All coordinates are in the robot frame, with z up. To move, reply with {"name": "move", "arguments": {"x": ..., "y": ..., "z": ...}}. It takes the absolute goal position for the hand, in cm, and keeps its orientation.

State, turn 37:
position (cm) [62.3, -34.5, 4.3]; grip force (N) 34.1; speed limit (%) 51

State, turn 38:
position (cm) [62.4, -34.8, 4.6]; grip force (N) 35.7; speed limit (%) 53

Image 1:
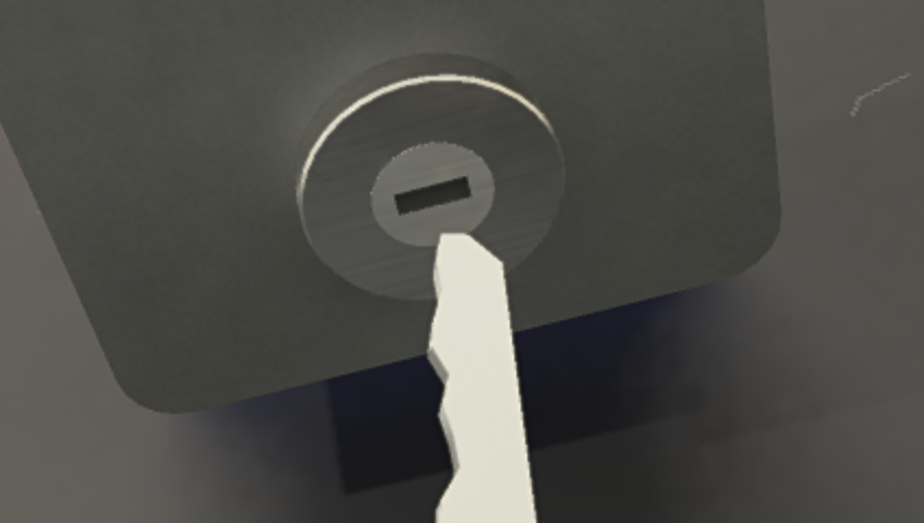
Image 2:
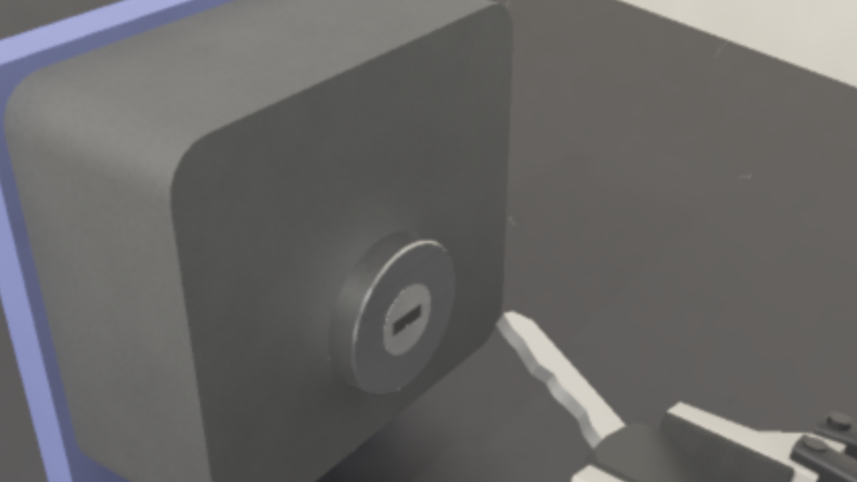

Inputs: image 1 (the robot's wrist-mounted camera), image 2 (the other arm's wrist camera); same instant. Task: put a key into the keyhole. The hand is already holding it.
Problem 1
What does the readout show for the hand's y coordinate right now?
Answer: -34.8 cm
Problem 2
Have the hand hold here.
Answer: {"name": "move", "arguments": {"x": 62.4, "y": -34.8, "z": 4.6}}
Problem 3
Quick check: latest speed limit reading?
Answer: 53%
